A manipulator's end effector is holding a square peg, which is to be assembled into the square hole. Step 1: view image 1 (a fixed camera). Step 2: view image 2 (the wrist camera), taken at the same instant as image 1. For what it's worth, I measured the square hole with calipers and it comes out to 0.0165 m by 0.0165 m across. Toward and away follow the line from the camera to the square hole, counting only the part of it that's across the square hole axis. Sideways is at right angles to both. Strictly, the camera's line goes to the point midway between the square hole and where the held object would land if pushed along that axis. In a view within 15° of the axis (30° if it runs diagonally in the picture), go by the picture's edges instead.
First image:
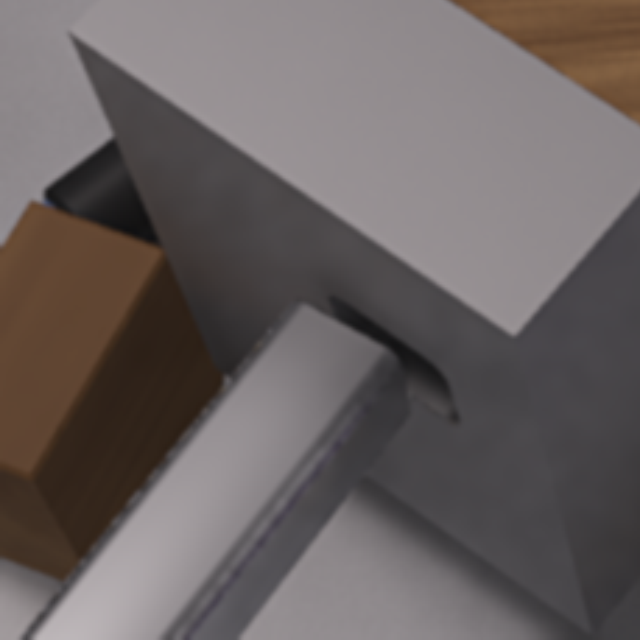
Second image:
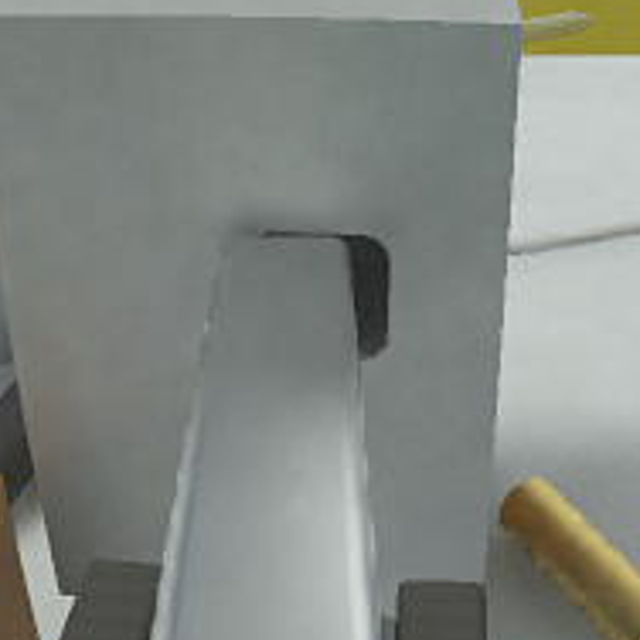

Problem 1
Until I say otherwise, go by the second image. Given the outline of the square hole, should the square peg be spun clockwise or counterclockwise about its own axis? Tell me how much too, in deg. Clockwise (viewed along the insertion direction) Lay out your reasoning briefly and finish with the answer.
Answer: Across its tip, its midline runs from [220, 296] to [349, 295]
Matched to the square hole, that would run from [220, 296] to [349, 295]
So it's rolled about 0°
Answer: 0°
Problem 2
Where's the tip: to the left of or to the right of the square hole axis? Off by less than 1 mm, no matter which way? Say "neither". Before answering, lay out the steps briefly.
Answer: Tip at [285, 296], square hole at [316, 299]
Gap along the axis ≈ 2.7 mm
Pushed straight in, it lands at [287, 284]
Its miss has a component of 31.4 px left
Scale that way ≈ 8.61 px/mm
Offset = 31.4 / 8.61 = 3.6 mm
Answer: Left
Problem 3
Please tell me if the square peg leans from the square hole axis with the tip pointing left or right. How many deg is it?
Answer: 5° left
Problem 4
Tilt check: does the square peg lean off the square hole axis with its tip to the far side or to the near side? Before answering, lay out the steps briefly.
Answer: If it were straight, the square peg would be seen about 31° from end-on
It's seen about 24° from end-on
Its tail end leans 31 - 24 = 7° to the near side, so its tip points to the far side
Answer: Far side
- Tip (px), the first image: [353, 357]
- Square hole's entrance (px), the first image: [394, 361]
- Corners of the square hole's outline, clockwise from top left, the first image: [326, 289], [442, 370], [461, 432], [349, 353]
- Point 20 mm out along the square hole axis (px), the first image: [270, 502]
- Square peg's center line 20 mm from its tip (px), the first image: [240, 499]
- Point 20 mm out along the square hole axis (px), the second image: [297, 396]
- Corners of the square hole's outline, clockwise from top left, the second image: [244, 233], [388, 238], [386, 361], [250, 355]
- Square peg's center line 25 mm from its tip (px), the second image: [280, 402]
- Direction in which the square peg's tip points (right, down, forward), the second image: [-0.09, -0.34, 0.94]
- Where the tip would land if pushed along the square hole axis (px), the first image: [369, 338]
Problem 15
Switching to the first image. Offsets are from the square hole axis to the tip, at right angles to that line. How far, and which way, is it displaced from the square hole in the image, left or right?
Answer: 3.8 mm left
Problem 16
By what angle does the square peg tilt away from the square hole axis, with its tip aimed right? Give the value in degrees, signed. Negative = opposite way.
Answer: -3
